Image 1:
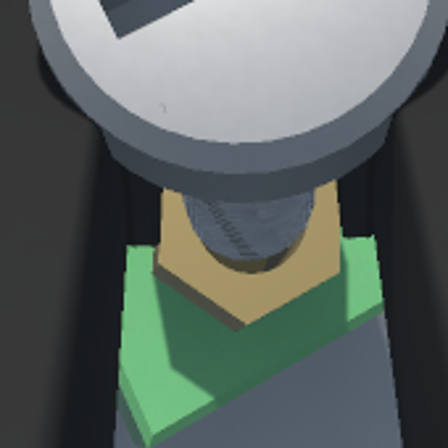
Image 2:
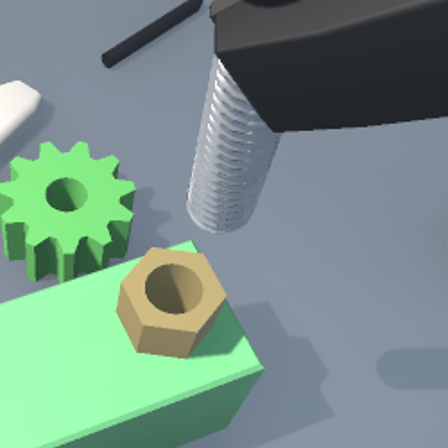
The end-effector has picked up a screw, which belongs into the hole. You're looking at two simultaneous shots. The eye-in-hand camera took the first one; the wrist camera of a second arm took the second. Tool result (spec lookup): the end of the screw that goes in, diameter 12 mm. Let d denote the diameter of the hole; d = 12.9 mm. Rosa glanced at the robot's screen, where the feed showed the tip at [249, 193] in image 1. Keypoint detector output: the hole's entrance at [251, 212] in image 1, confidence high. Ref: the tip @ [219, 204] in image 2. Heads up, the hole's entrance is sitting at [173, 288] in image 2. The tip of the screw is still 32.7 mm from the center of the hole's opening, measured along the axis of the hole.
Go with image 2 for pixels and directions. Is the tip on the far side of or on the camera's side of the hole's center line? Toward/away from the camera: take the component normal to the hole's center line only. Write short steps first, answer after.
Tip at [219, 204], hole at [173, 288]
Gap along the axis ≈ 32.7 mm
Pushed straight in, it lands at [185, 305]
Its miss has a component of 13.0 px towards the camera
Scale that way ≈ 3.92 px/mm
Offset = 13.0 / 3.92 = 3.3 mm
Answer: Camera's side
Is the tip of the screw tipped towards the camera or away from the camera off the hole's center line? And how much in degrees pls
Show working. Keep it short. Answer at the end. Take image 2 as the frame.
If it were straight, the screw would be seen about 41° from end-on
It's seen about 34° from end-on
Its upper end leans 41 - 34 = 7° towards the camera, so its tip points away from the camera
Answer: 7 degrees away
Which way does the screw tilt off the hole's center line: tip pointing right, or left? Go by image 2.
Right
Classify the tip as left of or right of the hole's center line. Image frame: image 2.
Right
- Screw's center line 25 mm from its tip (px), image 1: [246, 121]
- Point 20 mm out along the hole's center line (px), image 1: [274, 185]
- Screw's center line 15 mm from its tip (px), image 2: [235, 148]
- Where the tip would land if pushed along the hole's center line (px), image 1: [215, 237]
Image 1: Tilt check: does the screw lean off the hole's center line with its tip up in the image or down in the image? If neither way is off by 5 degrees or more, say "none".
none
